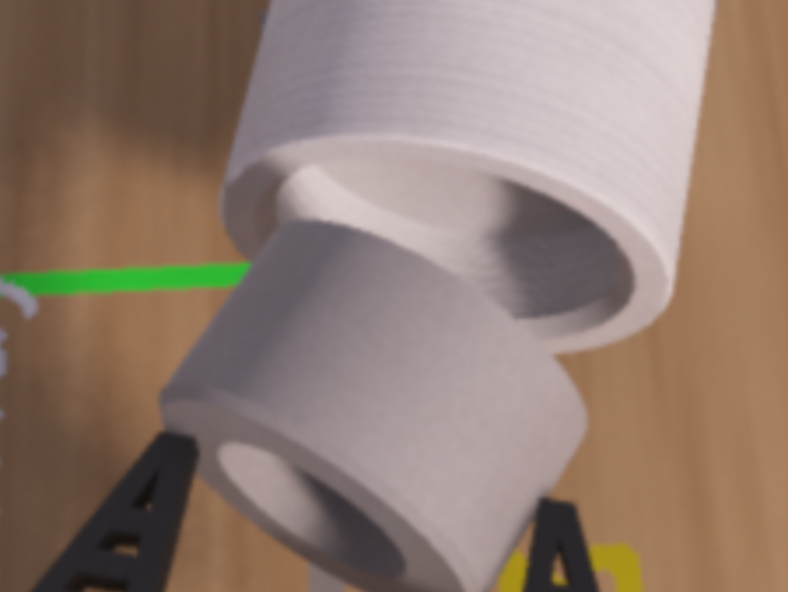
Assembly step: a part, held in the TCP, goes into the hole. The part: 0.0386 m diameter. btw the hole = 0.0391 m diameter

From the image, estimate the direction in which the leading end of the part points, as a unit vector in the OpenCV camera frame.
[0.52, -0.75, 0.41]
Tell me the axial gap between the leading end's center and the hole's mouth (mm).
13.6 mm
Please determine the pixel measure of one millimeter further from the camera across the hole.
3.9
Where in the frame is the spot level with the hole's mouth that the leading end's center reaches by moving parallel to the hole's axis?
(448, 224)
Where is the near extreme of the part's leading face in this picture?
(438, 264)
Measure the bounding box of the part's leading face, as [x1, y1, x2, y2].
[270, 219, 586, 450]
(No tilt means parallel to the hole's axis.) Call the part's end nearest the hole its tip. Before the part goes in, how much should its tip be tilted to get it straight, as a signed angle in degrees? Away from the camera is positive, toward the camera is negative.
+1.7°
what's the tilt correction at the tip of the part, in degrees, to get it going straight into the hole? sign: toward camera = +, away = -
-1.7°
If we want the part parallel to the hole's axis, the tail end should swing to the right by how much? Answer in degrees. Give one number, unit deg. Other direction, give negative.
20.3
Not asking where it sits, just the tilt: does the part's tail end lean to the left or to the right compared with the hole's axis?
left
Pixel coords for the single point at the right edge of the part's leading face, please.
(584, 433)
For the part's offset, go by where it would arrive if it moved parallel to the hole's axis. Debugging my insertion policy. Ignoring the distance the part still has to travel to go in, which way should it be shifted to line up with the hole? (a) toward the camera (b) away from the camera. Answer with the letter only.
b
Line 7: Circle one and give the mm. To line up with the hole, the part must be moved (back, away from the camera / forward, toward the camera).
Back, away from the camera, 8.1 mm
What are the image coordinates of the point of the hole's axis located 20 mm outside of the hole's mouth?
(408, 422)
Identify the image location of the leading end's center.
(425, 338)
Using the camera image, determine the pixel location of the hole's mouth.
(442, 256)
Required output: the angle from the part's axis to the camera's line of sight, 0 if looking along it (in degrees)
69.6 deg
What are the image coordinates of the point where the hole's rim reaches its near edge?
(459, 175)
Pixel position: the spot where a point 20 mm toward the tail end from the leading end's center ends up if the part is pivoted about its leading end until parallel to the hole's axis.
(387, 518)
